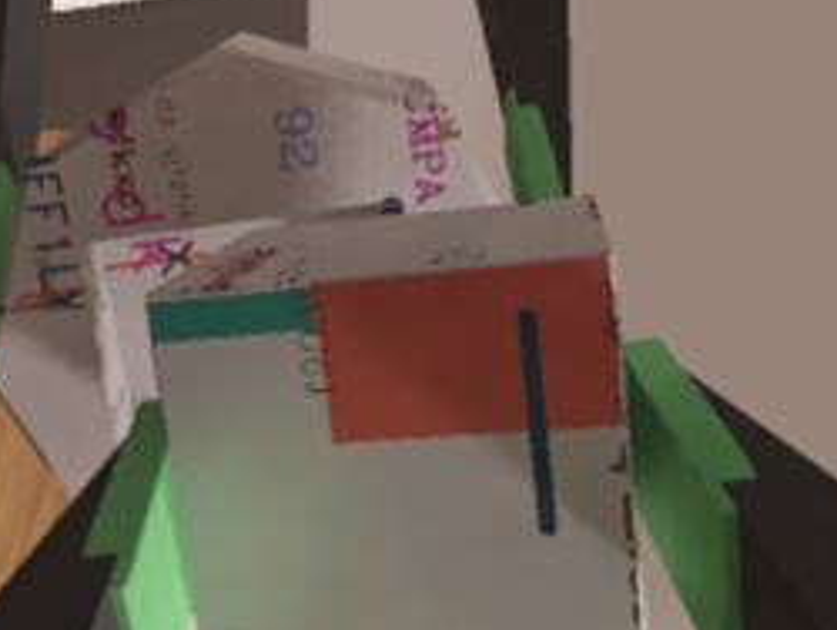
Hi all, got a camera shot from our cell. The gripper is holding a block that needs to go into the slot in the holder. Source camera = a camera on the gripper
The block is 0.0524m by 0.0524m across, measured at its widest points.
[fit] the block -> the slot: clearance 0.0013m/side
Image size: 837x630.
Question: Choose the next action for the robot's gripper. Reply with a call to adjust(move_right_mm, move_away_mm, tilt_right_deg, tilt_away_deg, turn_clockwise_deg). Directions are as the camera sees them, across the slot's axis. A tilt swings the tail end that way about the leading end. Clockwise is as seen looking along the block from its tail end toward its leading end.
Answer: adjust(-27.8, 6.1, 10, 4, -1)

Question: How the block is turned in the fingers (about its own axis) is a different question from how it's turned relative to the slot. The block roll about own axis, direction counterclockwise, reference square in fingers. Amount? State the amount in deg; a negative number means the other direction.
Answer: 0

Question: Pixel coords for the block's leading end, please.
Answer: [435, 378]

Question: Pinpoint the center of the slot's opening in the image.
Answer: [265, 377]

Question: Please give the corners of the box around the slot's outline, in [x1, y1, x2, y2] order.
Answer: [77, 199, 443, 541]

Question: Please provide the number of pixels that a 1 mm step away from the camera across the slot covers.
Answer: 5.5

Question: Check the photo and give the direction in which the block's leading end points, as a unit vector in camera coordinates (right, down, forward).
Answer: [0.18, -0.18, 0.97]

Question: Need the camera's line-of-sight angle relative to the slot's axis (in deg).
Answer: 20°

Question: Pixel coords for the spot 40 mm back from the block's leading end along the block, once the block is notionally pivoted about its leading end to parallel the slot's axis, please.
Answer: [460, 492]

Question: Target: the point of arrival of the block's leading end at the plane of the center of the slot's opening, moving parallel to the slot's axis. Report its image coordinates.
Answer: [428, 344]

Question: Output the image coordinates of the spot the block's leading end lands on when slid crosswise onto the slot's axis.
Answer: [257, 414]

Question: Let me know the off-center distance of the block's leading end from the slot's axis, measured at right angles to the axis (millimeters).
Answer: 28.4 mm
